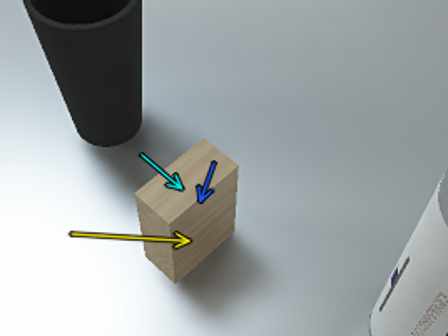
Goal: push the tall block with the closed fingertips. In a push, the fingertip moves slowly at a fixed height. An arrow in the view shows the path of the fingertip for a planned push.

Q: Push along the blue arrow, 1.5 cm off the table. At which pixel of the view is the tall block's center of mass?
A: [188, 214]

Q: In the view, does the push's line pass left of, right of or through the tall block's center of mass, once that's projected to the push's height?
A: Through it

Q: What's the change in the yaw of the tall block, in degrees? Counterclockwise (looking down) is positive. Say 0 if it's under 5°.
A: 0
